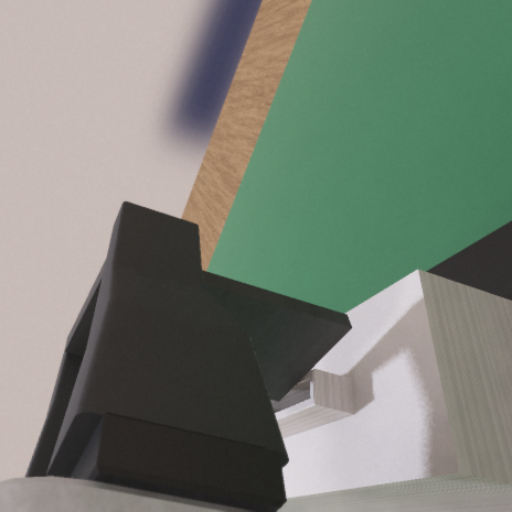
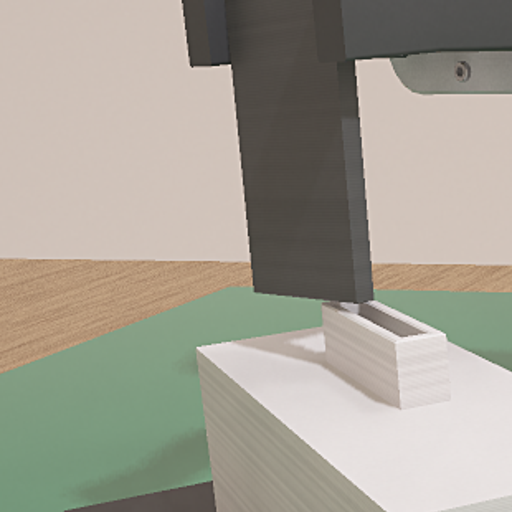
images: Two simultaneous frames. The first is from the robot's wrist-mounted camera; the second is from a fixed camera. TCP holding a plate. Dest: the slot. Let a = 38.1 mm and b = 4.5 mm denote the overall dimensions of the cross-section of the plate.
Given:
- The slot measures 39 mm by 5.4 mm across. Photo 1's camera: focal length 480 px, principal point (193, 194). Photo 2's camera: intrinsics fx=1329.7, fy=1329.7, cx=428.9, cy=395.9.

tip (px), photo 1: (311, 360)
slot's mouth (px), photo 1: (276, 402)
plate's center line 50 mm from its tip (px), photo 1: (153, 318)
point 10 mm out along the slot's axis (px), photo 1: (248, 396)
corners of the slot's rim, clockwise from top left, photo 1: (249, 407), (309, 378), (309, 397), (248, 423)
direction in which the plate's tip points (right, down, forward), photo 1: [0.90, 0.32, 0.28]
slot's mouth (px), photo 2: (379, 316)
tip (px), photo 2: (311, 296)
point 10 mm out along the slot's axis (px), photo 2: (374, 267)
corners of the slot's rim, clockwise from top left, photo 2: (334, 302), (358, 298), (429, 332), (402, 337)
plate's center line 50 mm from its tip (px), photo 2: (289, 56)
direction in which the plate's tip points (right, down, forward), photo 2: [0.07, 0.97, 0.21]
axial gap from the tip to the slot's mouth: 1 mm
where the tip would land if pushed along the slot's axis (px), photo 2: (311, 302)
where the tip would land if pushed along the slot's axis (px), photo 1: (315, 361)
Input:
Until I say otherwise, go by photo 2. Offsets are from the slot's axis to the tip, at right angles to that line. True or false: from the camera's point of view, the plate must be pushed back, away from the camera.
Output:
False
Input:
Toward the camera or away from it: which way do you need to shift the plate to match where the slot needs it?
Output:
Toward
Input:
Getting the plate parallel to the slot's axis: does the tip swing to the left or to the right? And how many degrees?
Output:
right, 1 degree
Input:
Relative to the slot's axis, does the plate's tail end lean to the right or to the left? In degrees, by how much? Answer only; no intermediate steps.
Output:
right, 1 degree
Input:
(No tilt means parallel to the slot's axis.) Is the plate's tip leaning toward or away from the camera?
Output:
It's leaning toward the camera.
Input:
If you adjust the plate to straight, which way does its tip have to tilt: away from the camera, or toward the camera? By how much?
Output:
Away from the camera, 4 degrees
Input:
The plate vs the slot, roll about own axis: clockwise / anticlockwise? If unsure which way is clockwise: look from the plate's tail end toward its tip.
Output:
anticlockwise
